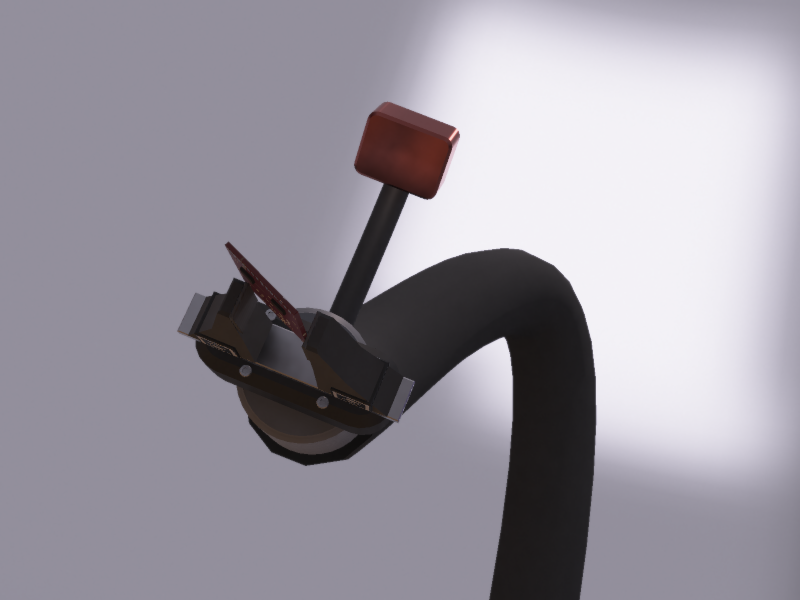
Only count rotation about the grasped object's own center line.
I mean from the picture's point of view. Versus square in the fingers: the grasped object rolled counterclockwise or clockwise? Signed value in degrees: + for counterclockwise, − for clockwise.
-23

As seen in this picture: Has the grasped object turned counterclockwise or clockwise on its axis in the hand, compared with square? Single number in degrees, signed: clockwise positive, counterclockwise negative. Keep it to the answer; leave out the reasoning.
23

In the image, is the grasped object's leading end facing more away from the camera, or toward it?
Toward

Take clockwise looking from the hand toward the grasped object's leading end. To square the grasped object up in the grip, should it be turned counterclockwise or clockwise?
Clockwise
